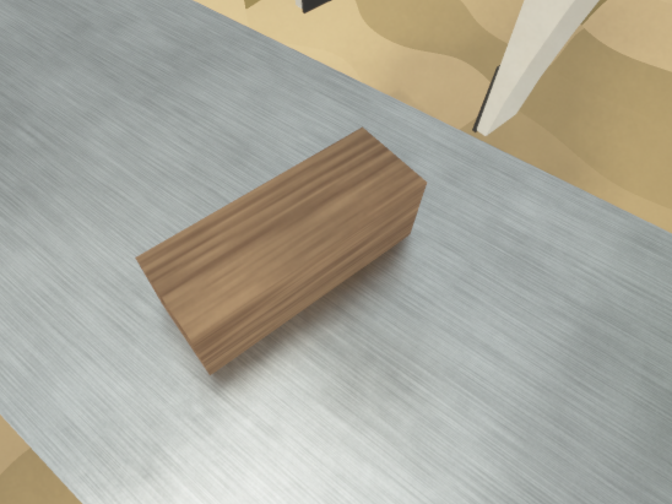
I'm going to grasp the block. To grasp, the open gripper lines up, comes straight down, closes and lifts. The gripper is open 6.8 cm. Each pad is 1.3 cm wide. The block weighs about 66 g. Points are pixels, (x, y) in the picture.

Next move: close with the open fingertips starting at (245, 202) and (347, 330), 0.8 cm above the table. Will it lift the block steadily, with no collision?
Yes
